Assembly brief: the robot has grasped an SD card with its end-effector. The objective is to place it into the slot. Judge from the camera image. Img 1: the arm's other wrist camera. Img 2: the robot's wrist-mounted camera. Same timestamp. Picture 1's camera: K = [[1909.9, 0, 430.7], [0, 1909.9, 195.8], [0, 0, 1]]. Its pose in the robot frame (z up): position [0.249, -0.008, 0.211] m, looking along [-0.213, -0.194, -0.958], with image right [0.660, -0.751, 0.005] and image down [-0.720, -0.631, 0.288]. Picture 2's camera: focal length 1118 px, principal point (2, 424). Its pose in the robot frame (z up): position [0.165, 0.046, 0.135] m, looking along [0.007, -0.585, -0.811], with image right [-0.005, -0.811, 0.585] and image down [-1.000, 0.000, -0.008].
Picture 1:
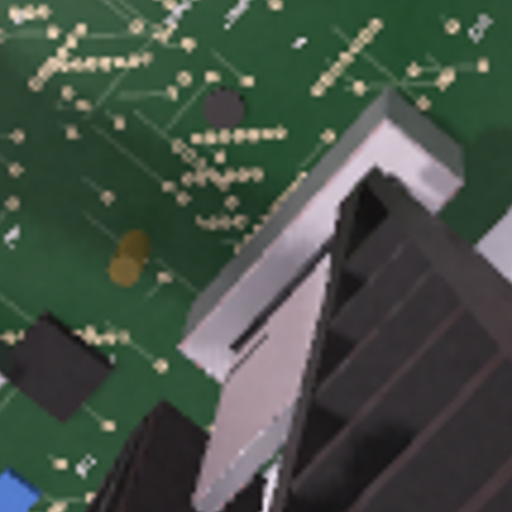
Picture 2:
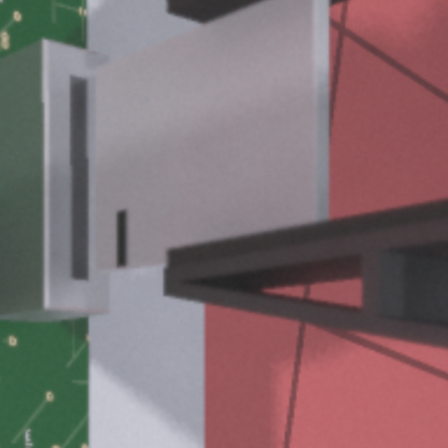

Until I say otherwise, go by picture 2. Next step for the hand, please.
It's lined up and straight, so guide it straight in.
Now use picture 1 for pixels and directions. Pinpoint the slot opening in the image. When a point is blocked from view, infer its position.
(318, 268)
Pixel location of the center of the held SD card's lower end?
(317, 281)
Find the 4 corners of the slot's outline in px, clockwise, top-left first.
(389, 170), (410, 188), (250, 364), (228, 347)
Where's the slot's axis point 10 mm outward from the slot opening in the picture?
(313, 303)
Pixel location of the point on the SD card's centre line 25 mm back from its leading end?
(300, 381)
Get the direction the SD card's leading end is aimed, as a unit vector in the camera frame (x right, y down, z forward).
[0.00, -0.29, 0.96]
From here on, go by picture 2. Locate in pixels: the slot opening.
(79, 178)
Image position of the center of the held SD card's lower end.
(101, 171)
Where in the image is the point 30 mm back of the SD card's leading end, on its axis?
(305, 113)
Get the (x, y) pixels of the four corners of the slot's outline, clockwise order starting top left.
(70, 74), (87, 78), (88, 280), (71, 279)
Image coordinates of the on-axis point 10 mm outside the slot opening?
(135, 161)
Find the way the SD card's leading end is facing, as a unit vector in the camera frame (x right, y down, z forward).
[-0.59, 0.00, 0.81]
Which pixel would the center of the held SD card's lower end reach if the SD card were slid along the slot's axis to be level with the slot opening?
(79, 177)
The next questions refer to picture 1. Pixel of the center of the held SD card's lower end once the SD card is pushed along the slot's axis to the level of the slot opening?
(319, 268)
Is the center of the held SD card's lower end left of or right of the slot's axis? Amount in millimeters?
0.0 mm
